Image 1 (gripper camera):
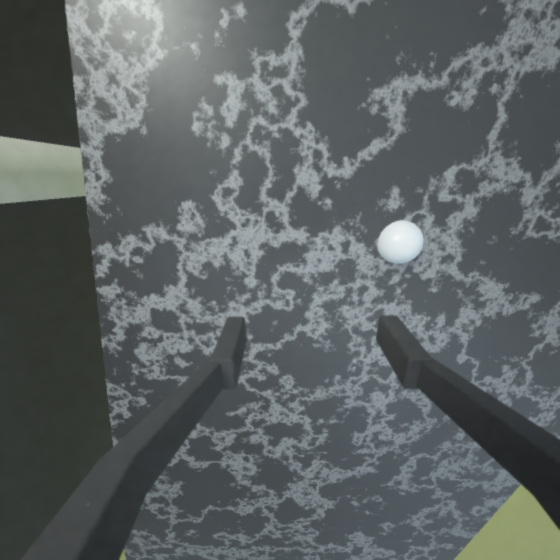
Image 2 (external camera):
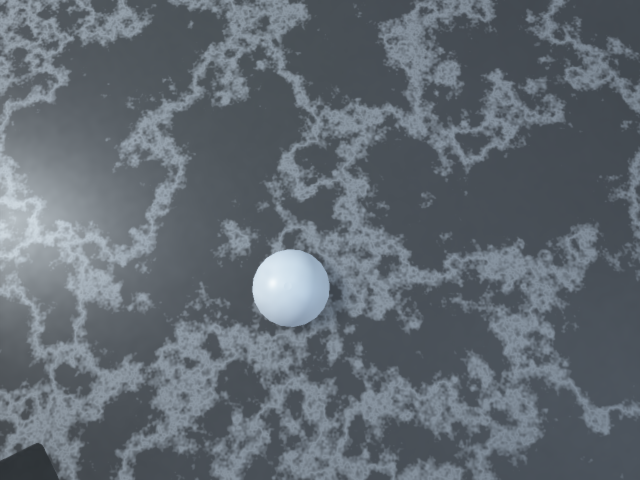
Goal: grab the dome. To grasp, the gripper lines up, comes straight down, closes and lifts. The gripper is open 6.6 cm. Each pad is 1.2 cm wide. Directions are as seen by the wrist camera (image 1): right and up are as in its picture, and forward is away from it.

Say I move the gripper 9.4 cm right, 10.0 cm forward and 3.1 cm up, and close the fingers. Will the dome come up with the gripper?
No.

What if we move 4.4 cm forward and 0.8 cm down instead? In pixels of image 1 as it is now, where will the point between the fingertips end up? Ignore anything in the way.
(303, 327)

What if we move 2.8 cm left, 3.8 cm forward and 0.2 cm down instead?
(262, 320)

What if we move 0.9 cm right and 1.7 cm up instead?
(328, 295)

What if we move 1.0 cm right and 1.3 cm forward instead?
(326, 324)
